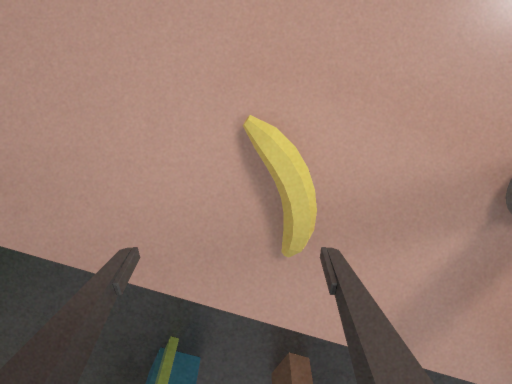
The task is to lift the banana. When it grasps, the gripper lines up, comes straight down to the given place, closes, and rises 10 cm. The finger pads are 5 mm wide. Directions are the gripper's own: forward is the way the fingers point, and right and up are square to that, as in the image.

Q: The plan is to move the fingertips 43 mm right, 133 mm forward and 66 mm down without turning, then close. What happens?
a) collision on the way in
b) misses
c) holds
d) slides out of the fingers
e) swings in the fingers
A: c

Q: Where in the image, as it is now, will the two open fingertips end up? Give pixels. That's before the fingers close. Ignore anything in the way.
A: (258, 206) and (333, 206)

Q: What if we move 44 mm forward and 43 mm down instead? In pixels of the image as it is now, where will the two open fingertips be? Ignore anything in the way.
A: (182, 256) and (297, 256)

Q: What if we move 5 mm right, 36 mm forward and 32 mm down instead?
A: (185, 252) and (310, 252)

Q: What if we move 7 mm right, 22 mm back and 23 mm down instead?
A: (150, 348) and (344, 348)

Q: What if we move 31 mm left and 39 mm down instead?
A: (84, 321) and (236, 321)
